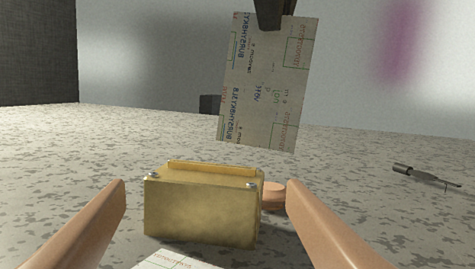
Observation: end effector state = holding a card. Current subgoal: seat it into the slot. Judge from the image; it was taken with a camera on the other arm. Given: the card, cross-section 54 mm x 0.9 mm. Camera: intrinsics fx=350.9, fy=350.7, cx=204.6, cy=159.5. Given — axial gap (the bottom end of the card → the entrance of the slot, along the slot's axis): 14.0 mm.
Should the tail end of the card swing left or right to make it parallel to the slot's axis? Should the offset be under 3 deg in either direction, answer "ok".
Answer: left
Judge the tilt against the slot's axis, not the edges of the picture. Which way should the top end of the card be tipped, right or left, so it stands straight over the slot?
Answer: It should be tipped left.
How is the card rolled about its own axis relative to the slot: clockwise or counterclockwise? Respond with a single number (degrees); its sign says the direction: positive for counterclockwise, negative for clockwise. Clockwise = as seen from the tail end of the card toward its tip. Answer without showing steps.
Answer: -2
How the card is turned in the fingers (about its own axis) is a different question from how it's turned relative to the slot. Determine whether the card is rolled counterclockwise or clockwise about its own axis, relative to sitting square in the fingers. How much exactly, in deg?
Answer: counterclockwise, 21 deg
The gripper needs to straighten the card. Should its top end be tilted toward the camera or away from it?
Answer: toward
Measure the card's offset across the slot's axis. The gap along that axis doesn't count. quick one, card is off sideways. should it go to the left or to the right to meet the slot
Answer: to the left
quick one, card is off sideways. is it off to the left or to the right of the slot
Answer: to the right
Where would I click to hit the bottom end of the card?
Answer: (253, 146)
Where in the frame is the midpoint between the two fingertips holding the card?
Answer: (274, 31)
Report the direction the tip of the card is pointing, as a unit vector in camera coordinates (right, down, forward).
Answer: [-0.13, 0.97, 0.19]
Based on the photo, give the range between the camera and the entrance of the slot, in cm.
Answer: 24.4 cm
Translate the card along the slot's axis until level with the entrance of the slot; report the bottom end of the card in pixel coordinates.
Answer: (252, 166)
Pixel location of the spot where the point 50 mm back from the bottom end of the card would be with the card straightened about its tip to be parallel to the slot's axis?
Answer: (259, 71)
